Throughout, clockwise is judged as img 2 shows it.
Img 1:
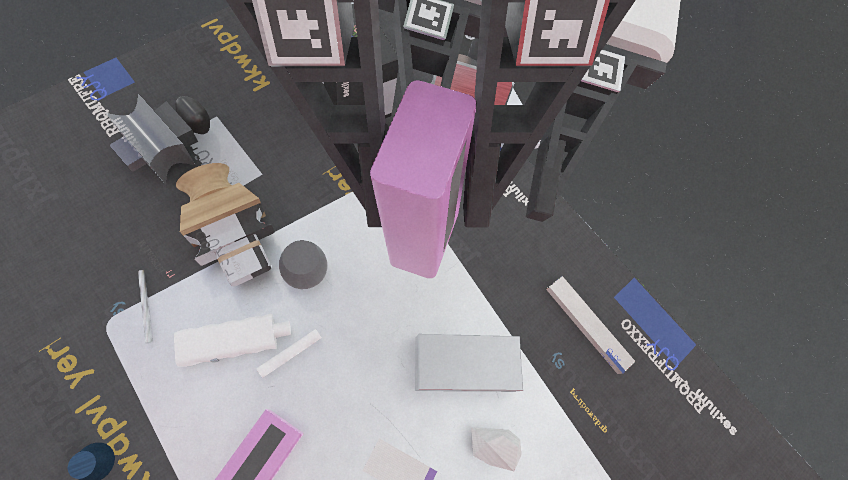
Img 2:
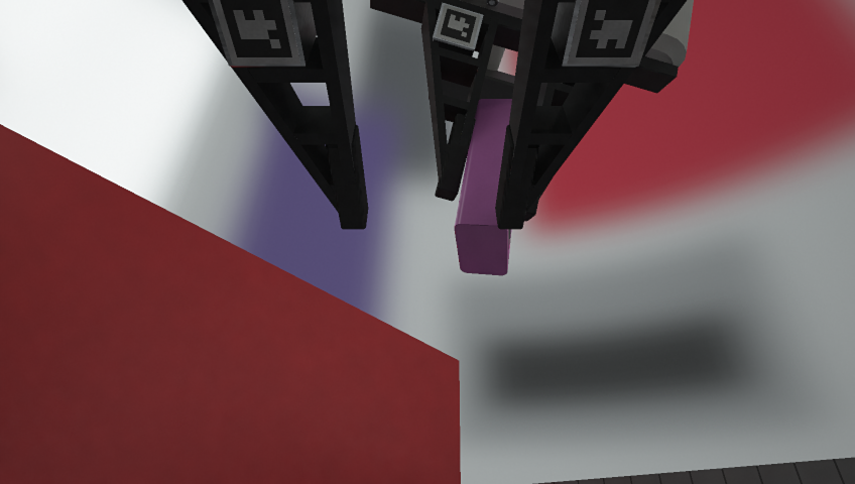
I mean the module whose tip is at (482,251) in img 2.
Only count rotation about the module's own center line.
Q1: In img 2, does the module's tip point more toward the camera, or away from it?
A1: toward

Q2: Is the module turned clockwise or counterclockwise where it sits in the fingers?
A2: counterclockwise
